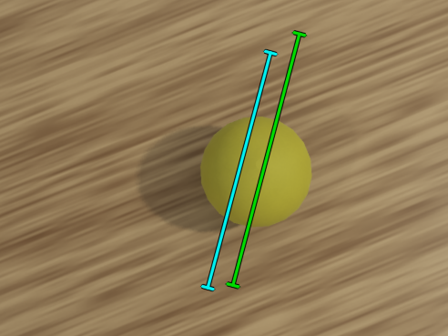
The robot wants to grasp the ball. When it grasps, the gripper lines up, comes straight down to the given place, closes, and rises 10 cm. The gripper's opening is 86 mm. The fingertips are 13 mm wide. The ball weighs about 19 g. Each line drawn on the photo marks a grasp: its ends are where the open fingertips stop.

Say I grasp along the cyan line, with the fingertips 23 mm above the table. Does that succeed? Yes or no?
Yes
